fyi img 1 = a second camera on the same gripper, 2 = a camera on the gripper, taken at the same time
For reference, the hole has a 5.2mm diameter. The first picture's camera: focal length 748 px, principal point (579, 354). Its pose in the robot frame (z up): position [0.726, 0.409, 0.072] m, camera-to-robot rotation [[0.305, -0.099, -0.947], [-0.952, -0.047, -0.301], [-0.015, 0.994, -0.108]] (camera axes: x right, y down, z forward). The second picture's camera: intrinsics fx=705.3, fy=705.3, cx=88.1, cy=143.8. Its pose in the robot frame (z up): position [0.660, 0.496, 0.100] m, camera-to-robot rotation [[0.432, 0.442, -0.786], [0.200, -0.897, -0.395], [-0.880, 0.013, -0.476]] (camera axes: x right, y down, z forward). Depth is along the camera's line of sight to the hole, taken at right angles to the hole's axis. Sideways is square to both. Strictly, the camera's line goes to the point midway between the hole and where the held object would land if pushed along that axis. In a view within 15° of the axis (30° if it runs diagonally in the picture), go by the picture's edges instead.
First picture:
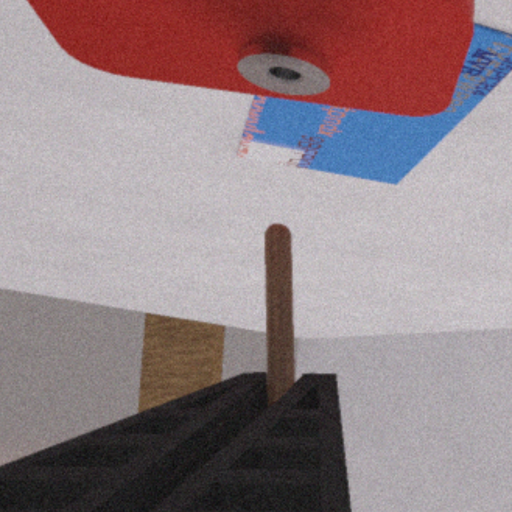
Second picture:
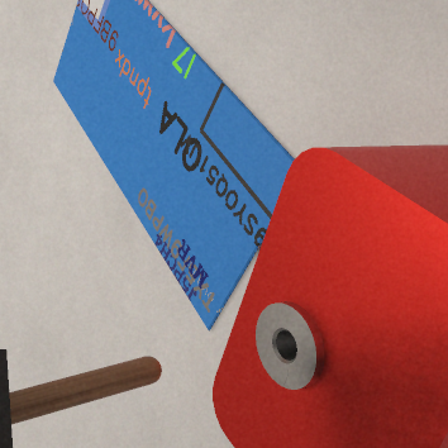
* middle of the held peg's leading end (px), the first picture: (277, 223)
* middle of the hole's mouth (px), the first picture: (284, 75)
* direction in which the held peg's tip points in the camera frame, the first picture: [-0.06, -0.99, 0.10]
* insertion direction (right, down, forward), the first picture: [0.01, -0.99, 0.11]
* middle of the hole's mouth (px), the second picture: (284, 345)
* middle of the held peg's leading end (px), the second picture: (159, 367)
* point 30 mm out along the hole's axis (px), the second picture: (141, 374)
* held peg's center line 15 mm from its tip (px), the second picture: (76, 390)
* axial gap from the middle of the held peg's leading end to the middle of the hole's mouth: 26 mm
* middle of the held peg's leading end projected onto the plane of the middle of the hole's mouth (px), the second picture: (280, 343)
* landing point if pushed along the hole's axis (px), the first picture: (286, 78)
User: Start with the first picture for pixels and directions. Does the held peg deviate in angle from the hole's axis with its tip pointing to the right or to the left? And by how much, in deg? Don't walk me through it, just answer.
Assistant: 4.1° left
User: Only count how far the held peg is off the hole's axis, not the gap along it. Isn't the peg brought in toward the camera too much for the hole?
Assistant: No
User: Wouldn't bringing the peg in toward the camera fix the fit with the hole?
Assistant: Yes
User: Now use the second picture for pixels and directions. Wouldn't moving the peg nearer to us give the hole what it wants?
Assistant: Yes
